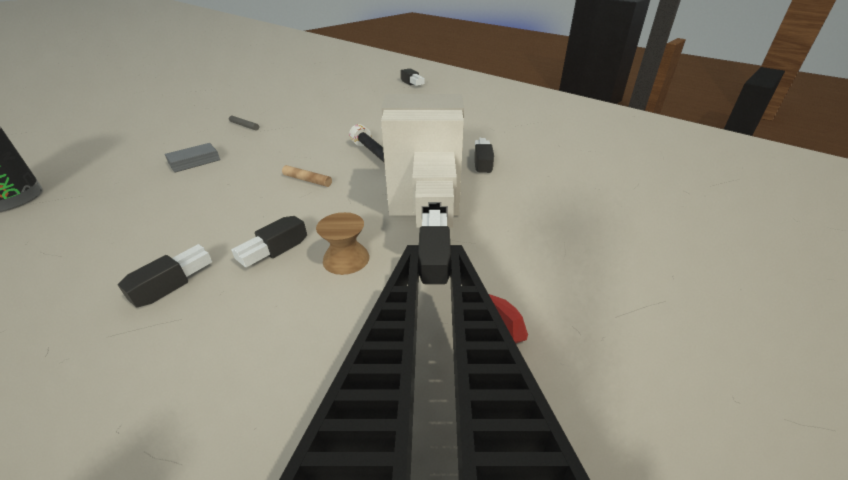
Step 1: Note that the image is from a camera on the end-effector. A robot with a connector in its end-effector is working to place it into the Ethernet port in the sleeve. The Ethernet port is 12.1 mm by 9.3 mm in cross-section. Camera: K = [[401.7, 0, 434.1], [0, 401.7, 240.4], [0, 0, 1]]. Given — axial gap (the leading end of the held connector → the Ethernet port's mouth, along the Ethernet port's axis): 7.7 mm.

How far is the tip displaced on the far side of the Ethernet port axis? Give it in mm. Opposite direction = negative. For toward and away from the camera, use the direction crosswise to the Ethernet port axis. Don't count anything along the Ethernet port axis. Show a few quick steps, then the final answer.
Tip at (434, 219), Ethernet port at (434, 212)
Gap along the axis ≈ 7.7 mm
Pushed straight in, it lands at (434, 210)
Its miss has a component of 2.5 px closer to the camera
Scale that way ≈ 1.65 px/mm
Offset = 2.5 / 1.65 = 1.5 mm
Answer: -1.5
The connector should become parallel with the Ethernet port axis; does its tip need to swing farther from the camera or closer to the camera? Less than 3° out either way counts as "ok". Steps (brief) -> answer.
If it were straight, the connector would be seen about 35° from end-on
It's seen about 35° from end-on
Its rear end leans 35 - 35 = 0°
Answer: ok
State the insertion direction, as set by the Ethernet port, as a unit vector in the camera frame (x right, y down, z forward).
[0.00, -0.61, 0.79]
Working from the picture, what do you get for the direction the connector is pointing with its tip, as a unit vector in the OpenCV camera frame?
[0.00, -0.61, 0.79]
